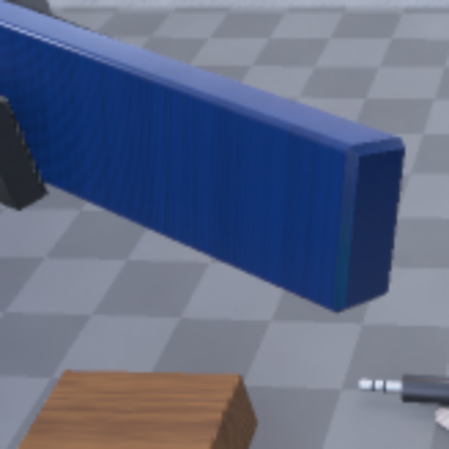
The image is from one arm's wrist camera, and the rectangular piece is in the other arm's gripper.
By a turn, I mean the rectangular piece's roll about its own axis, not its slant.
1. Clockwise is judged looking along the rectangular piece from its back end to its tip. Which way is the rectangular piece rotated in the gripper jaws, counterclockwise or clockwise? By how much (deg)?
19 degrees counterclockwise
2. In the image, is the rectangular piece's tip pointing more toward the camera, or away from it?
toward
